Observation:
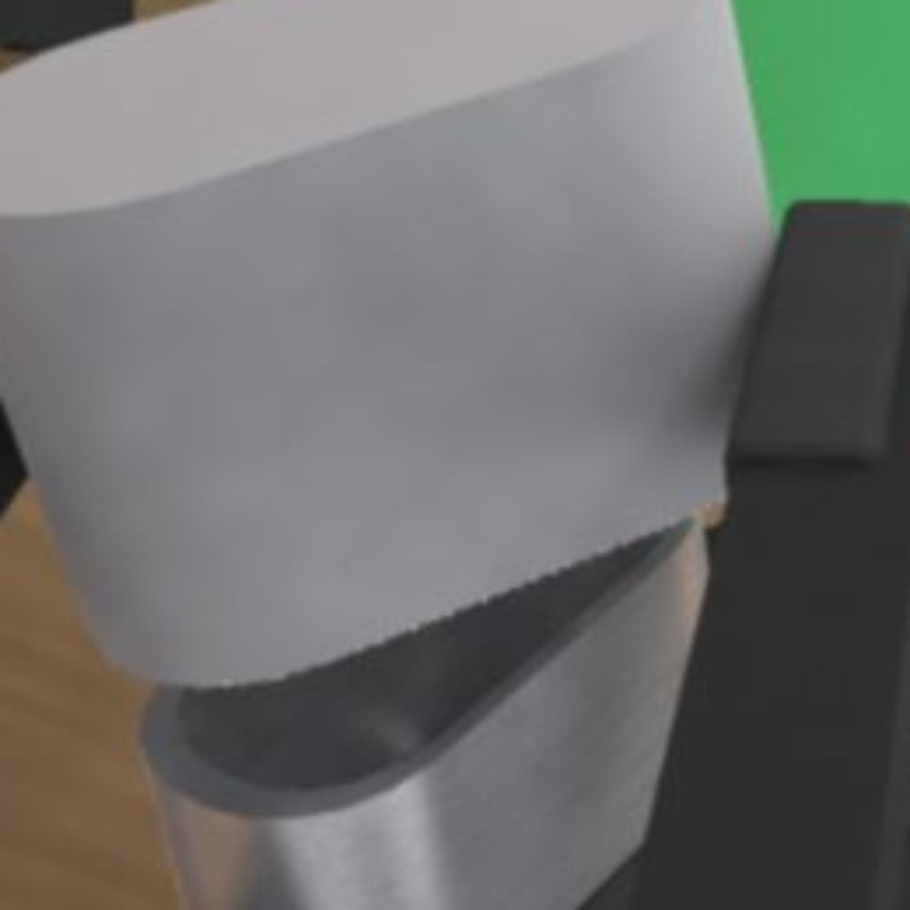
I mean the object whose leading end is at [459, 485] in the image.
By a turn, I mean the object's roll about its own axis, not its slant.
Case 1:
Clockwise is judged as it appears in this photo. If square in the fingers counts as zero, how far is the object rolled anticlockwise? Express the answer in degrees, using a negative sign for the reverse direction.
30
